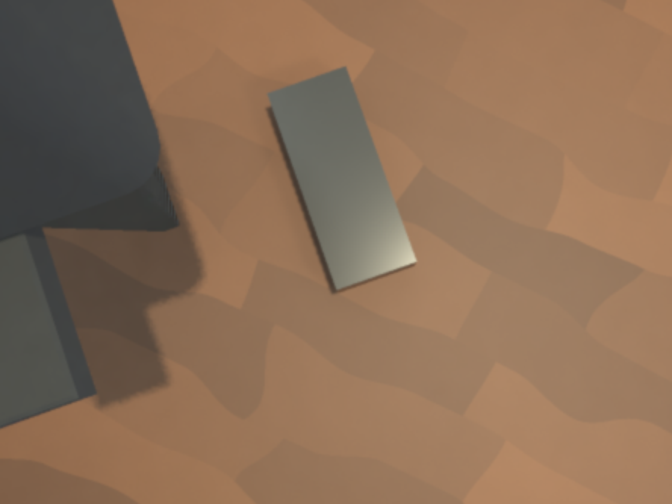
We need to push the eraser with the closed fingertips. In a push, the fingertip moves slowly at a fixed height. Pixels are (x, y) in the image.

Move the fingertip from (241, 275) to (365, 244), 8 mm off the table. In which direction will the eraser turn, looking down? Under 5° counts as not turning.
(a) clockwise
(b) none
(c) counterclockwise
c
